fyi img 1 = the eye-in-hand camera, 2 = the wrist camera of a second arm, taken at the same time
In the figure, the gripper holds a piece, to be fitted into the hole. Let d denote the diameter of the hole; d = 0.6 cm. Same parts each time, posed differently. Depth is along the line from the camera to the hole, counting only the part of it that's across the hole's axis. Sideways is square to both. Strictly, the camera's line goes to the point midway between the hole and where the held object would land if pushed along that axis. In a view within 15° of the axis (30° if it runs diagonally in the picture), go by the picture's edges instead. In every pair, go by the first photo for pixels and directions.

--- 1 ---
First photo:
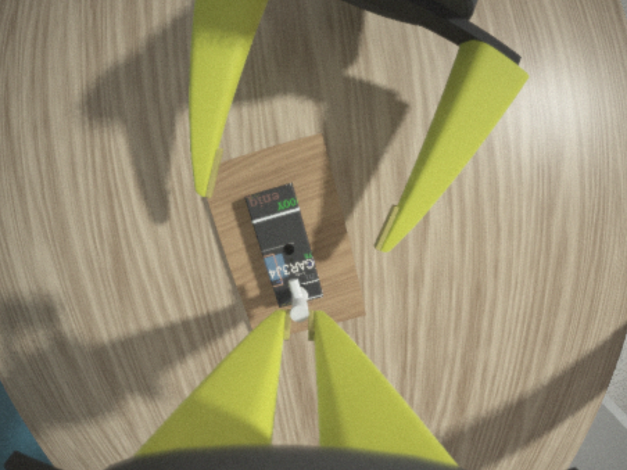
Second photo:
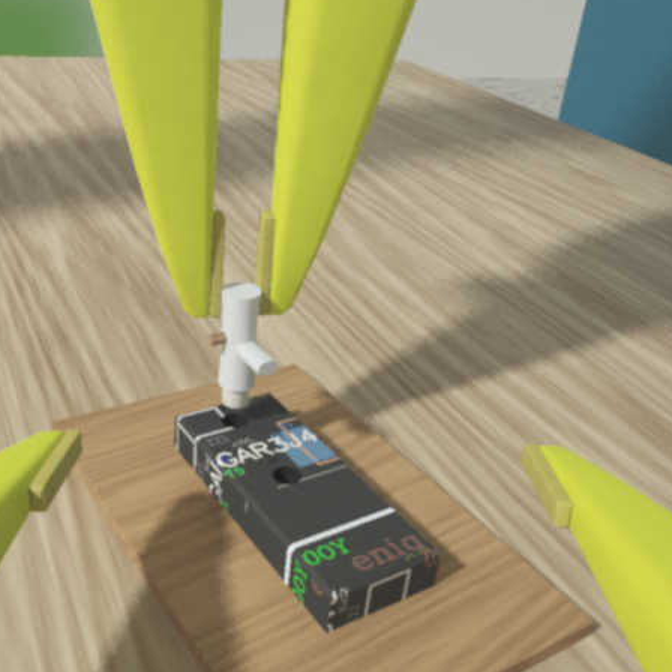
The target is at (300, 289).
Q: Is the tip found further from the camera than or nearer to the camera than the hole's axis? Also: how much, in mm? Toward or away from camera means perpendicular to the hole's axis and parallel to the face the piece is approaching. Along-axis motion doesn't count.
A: 0.1 mm nearer

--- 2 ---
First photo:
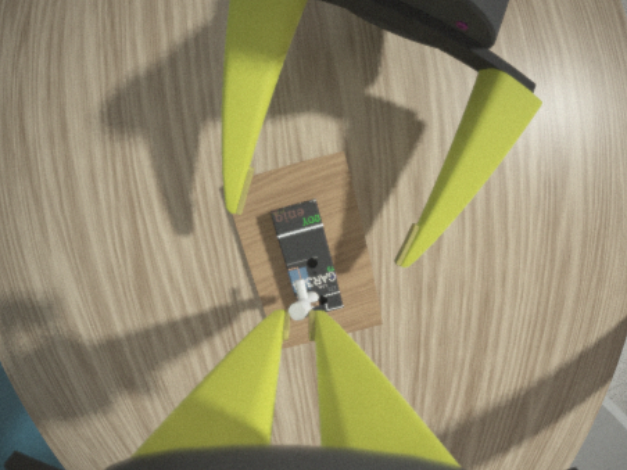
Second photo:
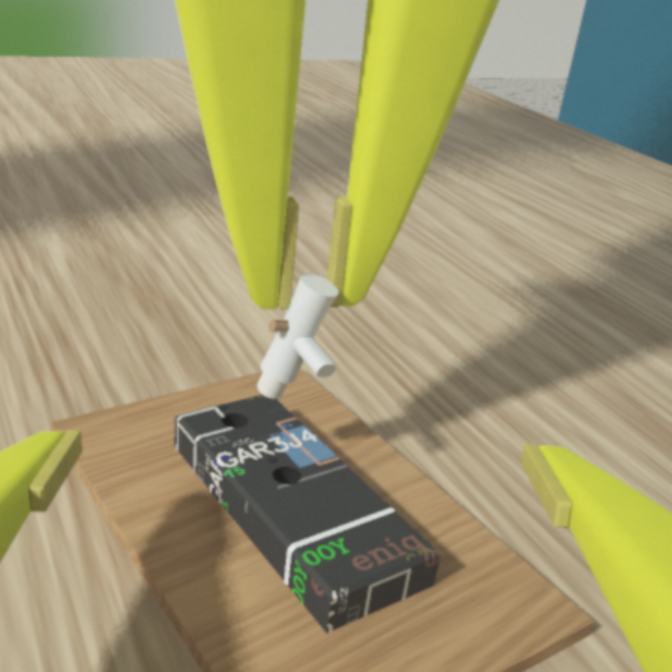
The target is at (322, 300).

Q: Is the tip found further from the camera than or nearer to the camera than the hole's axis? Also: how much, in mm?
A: 7.1 mm nearer

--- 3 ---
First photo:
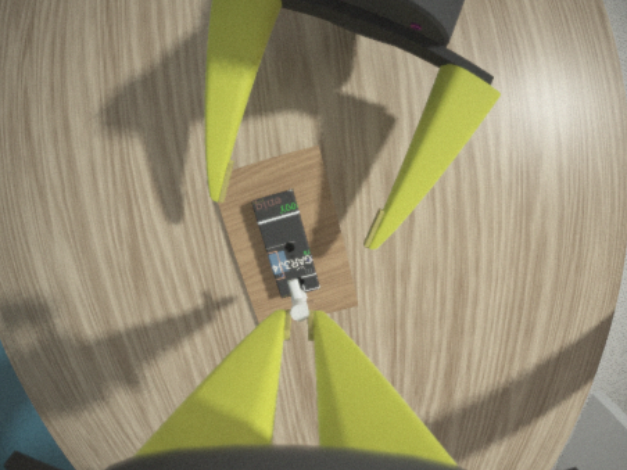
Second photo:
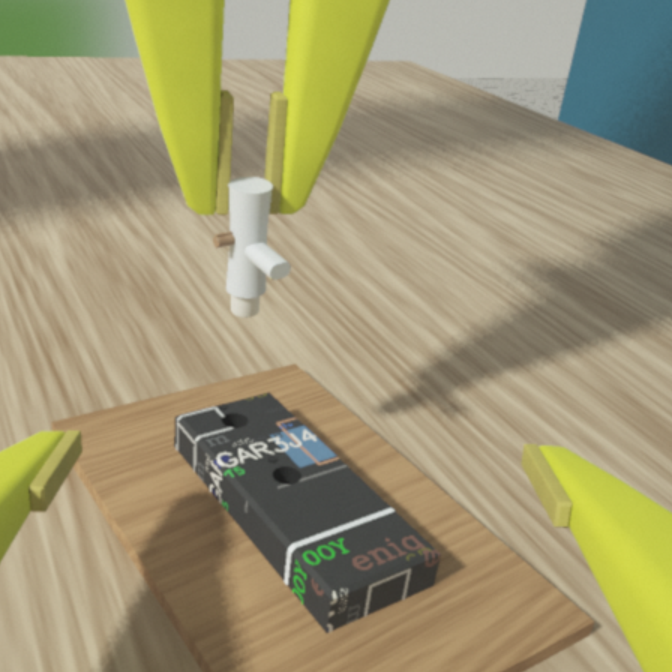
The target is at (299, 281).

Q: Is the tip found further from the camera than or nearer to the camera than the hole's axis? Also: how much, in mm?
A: 3.2 mm nearer

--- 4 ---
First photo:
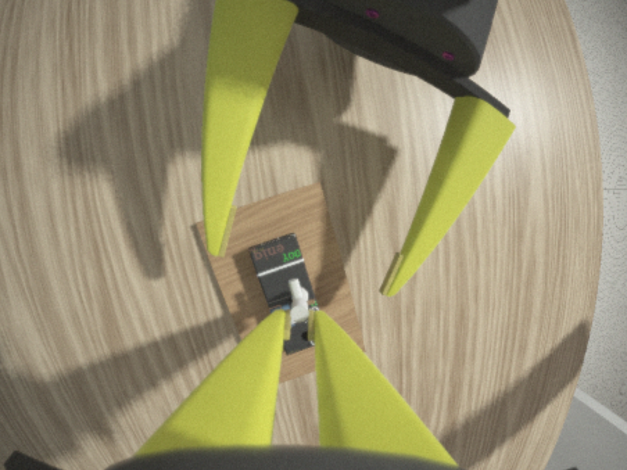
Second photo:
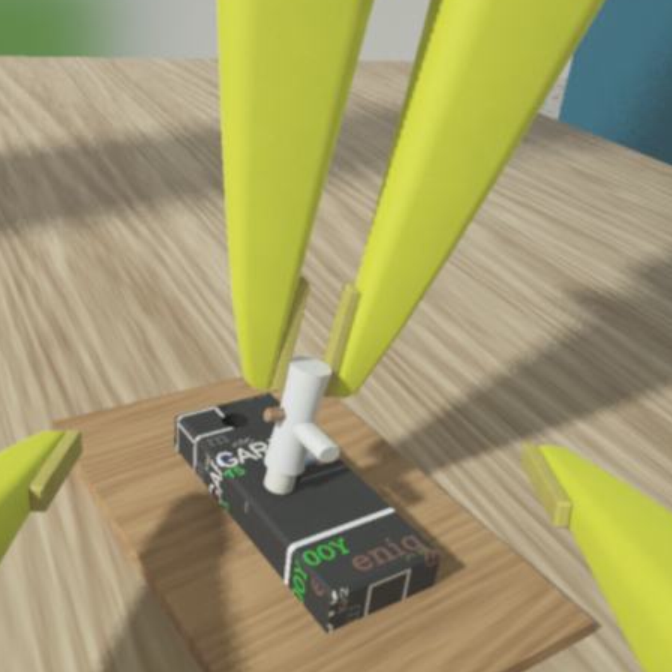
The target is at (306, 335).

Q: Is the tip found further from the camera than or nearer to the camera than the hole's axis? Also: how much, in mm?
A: 24.5 mm nearer

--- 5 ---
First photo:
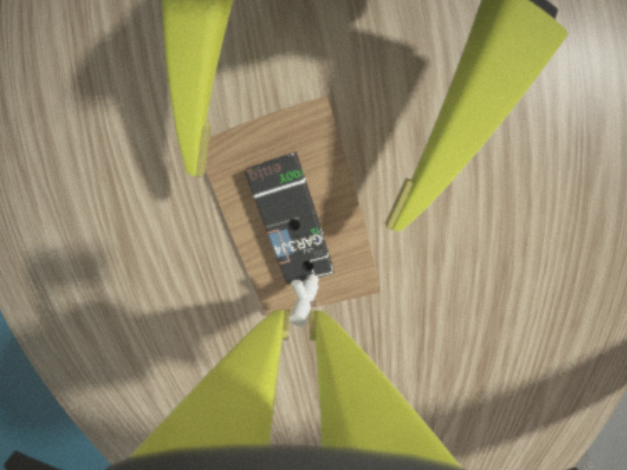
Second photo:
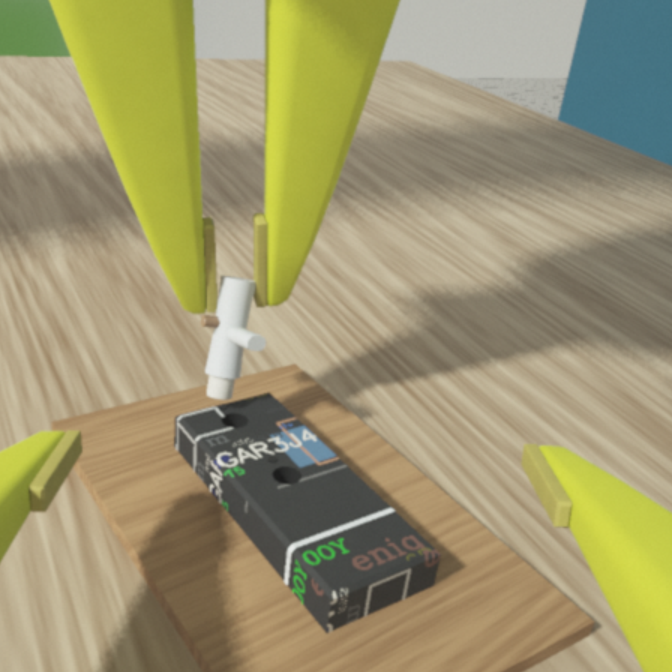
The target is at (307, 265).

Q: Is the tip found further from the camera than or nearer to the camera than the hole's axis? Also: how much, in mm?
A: 4.8 mm further
